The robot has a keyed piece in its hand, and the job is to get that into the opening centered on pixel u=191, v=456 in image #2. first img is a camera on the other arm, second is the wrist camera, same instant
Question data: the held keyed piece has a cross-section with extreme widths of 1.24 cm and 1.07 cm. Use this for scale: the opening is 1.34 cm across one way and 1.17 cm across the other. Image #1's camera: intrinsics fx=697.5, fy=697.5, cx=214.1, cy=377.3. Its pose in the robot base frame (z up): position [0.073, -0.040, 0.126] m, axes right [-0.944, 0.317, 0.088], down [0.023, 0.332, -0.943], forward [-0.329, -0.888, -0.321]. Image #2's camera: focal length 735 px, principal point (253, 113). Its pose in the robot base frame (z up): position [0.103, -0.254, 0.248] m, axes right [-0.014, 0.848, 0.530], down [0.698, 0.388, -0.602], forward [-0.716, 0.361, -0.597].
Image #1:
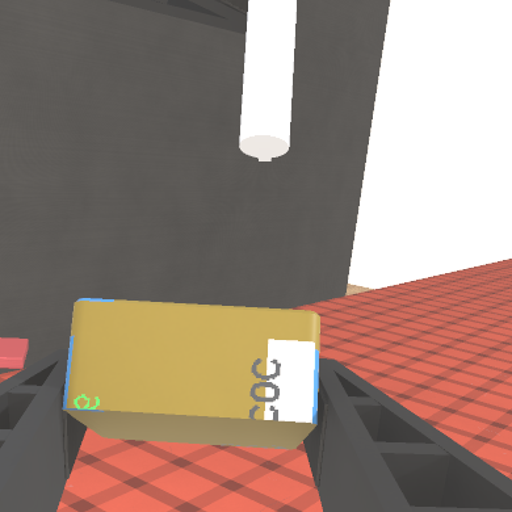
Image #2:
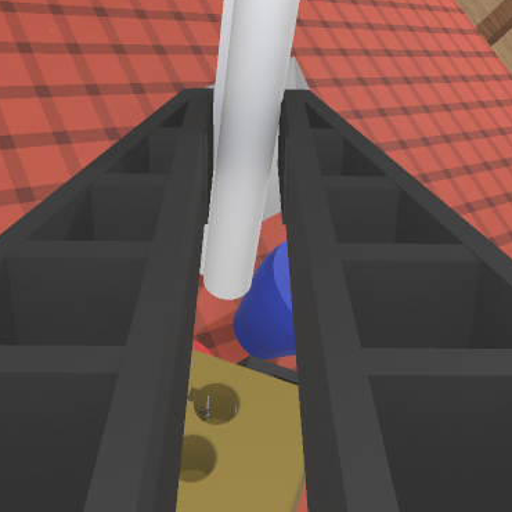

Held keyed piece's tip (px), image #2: (227, 280)
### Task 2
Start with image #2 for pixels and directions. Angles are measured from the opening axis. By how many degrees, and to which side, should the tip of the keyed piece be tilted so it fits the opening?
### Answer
3.8° to the right
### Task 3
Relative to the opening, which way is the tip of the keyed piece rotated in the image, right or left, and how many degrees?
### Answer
Left, 3.8 degrees
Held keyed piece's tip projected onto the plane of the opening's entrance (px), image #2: (222, 396)
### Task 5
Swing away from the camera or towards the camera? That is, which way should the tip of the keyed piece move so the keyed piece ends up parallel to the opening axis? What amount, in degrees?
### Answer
Towards, 1.4°
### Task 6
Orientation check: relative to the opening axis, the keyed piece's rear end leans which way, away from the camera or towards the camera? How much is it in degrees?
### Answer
Towards, 1.4°
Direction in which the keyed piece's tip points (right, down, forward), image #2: [-0.11, 0.79, 0.60]
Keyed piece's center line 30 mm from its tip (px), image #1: (271, 18)
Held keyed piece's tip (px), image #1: (264, 147)
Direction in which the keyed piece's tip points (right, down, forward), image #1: [-0.06, 0.99, -0.13]
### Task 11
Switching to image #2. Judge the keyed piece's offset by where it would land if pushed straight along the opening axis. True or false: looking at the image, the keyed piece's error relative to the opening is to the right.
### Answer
True
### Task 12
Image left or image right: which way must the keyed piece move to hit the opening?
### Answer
Image left
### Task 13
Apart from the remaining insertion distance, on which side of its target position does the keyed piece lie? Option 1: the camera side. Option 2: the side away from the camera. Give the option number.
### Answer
2
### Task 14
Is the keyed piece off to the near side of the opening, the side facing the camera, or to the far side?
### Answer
far
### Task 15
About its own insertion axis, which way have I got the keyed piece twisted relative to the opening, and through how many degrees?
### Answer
Clockwise, through 3.7 degrees.
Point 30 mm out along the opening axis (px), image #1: (177, 204)
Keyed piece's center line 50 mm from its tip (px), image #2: (252, 98)
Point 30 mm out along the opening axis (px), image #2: (191, 381)
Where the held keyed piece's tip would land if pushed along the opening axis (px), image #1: (253, 344)
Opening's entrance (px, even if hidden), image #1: (166, 340)
